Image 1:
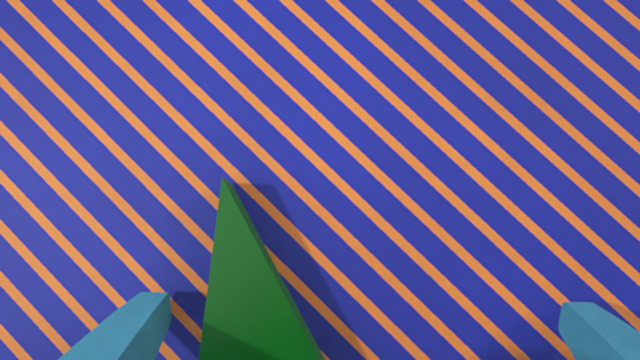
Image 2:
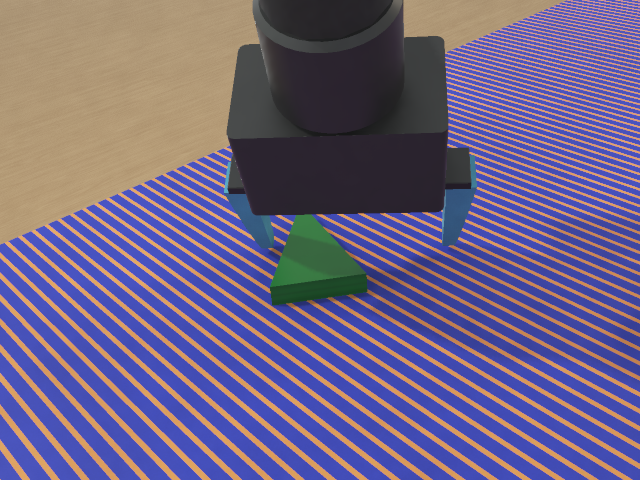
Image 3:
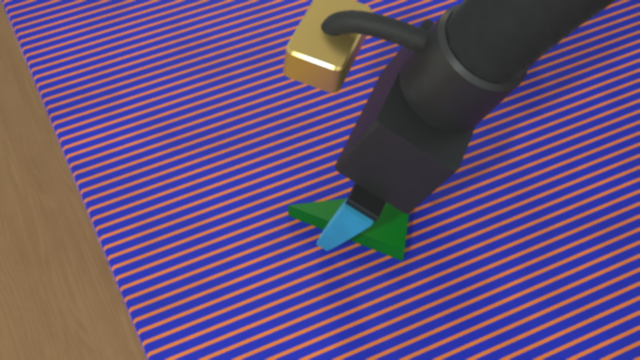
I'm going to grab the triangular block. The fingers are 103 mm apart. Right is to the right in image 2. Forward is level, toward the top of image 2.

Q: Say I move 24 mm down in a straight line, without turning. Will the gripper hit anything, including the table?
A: Yes
